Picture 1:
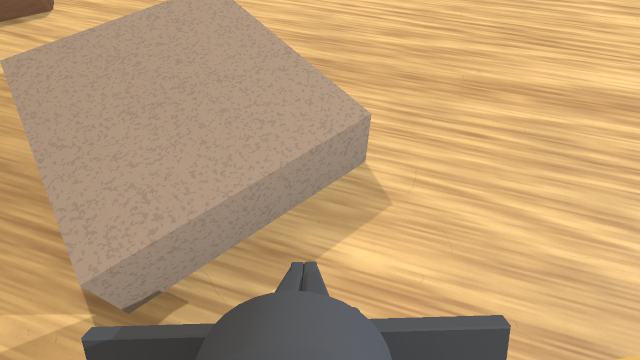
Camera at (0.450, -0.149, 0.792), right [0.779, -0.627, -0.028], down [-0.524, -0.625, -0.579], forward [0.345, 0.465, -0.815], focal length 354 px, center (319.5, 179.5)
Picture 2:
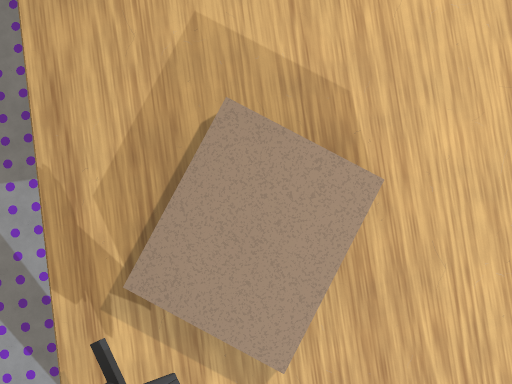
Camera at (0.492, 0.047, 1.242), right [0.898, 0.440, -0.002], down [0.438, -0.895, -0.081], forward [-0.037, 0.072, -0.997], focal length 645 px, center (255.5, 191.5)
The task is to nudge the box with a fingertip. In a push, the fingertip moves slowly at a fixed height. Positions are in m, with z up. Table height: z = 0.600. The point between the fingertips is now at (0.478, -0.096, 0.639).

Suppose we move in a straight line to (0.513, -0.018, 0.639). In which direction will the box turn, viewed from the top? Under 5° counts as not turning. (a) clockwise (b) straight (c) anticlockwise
c

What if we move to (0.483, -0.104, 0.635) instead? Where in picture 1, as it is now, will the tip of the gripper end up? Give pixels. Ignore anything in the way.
(322, 279)

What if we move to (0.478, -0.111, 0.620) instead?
(325, 307)
